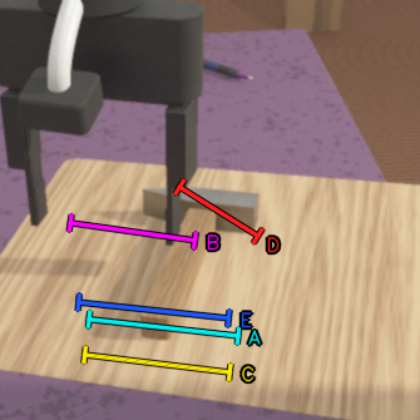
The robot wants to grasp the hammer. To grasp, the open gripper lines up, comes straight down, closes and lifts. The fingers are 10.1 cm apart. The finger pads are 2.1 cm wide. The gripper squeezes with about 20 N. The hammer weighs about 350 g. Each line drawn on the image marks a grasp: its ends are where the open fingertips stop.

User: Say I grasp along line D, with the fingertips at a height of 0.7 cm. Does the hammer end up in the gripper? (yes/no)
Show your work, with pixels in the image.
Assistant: Open fingertips: [179, 187] and [257, 235]
Way in: clear.
The fingers overlap it by 1.6 cm from their tips.
Width at the pads: 5.1 cm
Once gripped, the pads press on it head-on.
Weight: about 350 g
Center of mass: [207, 214], 1.6 cm horizontally from the middle of where it's gripped
The pads can hold that.
Answer: yes
